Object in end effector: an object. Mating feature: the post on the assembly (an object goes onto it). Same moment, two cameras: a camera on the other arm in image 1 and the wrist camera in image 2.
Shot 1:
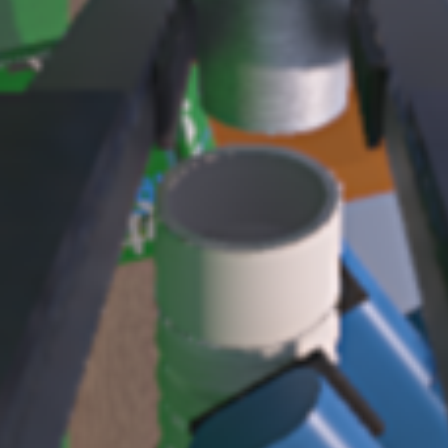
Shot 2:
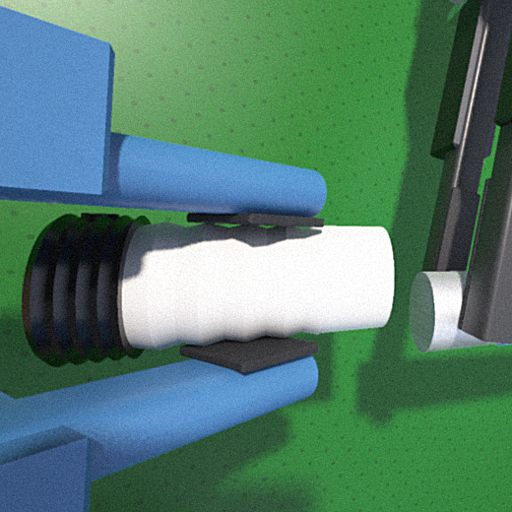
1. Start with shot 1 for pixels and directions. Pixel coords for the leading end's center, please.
(247, 193)
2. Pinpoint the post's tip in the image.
(272, 95)
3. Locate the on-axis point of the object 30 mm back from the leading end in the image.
(246, 351)
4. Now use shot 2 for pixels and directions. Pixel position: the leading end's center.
(381, 276)
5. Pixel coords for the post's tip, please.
(421, 311)
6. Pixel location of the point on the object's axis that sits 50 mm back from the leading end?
(159, 285)
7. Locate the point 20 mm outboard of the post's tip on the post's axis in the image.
(350, 315)
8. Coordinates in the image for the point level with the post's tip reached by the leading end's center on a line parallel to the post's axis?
(418, 275)
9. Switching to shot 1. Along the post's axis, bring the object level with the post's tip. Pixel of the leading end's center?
(247, 129)
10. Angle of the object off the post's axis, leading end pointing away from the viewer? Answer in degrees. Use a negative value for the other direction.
-1
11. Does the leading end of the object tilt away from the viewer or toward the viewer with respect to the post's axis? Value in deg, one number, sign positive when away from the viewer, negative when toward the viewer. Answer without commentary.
-1
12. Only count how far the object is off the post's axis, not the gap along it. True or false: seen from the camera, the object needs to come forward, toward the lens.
False
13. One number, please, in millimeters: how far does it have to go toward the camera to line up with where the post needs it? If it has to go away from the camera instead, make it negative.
-10 mm
